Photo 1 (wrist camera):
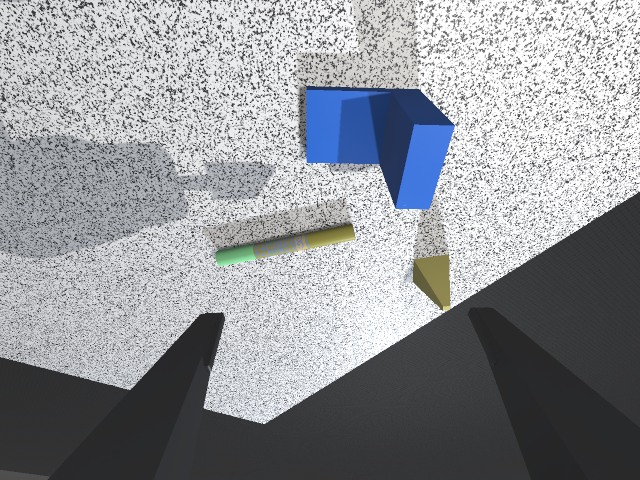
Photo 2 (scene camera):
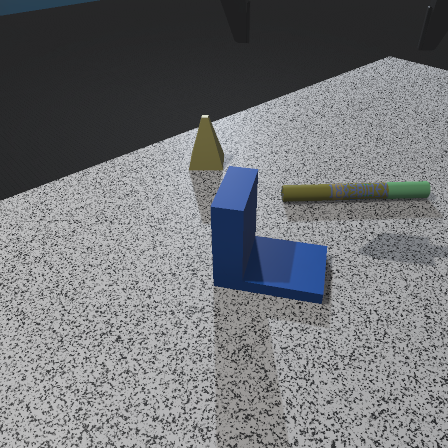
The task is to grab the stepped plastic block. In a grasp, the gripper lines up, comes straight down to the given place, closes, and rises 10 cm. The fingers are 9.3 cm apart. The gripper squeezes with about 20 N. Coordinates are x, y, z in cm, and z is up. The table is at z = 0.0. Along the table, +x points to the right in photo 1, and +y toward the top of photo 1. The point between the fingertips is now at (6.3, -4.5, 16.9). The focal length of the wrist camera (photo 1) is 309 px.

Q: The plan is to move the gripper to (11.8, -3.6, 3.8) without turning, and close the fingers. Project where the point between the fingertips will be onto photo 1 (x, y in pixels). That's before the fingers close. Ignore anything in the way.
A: (412, 147)

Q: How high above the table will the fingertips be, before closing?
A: 3.8 cm

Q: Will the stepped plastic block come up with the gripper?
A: Yes.
